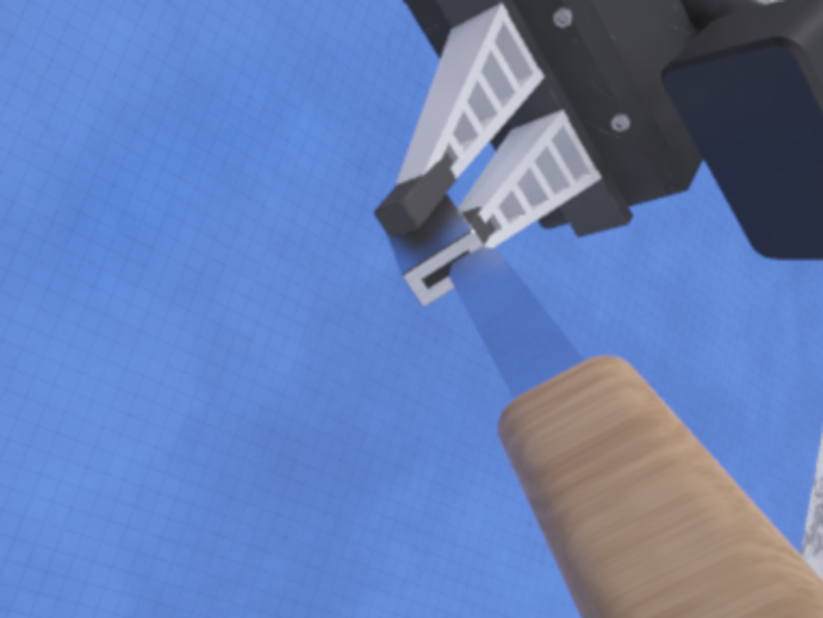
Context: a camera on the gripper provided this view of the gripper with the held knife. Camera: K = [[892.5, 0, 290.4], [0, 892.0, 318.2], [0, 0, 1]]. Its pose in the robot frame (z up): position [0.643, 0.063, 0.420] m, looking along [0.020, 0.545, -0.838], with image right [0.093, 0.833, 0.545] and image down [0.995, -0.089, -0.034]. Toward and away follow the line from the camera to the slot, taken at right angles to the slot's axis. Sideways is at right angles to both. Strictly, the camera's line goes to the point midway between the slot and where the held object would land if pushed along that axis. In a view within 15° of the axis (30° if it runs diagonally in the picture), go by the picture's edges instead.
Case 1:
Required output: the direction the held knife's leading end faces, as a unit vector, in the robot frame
[-0.33, 0.55, -0.77]
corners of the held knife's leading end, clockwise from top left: (452, 263), (483, 245), (485, 249), (454, 267)
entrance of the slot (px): (447, 269)
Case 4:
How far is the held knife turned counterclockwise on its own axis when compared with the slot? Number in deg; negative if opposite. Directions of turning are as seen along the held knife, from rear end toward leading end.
-2
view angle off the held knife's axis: 20°
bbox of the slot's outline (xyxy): [420, 248, 475, 290]
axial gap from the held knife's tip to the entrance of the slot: 7.1 mm
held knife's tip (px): (468, 256)
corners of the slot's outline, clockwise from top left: (420, 279), (468, 248), (475, 260), (427, 290)
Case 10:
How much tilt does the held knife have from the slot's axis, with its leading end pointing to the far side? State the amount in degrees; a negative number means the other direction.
2
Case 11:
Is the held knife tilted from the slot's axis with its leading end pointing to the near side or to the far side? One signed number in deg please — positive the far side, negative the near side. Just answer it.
2
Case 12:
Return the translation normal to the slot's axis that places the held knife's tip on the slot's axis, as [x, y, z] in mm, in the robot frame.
[4.7, -1.7, -3.3]
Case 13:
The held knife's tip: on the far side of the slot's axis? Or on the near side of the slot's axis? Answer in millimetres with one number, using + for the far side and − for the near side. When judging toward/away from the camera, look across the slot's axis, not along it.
-3.0
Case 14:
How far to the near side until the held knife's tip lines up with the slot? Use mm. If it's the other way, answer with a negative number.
-3.0
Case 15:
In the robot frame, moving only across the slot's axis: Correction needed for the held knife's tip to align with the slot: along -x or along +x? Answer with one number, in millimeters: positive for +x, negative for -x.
4.7
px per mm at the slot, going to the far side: 4.3
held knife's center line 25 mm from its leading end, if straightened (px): (495, 298)
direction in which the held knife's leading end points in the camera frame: [0.00, -0.35, 0.94]
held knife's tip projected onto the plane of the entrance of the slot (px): (462, 246)
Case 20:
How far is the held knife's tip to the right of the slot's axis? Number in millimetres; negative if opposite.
5.2
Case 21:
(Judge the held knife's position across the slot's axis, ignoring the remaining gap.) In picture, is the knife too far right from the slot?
Yes
